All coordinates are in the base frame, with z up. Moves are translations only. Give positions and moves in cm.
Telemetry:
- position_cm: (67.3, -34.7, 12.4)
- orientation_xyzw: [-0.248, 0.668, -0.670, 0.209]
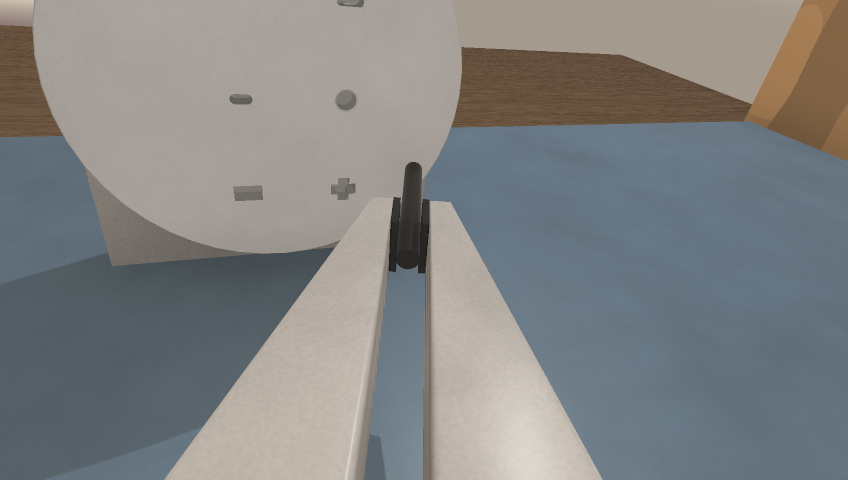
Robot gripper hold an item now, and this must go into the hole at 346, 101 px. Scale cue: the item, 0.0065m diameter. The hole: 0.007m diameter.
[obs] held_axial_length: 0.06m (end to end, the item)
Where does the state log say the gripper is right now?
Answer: (67.3, -34.7, 12.4)
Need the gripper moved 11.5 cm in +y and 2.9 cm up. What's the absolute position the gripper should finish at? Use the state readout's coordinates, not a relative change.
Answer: (67.3, -23.2, 15.3)
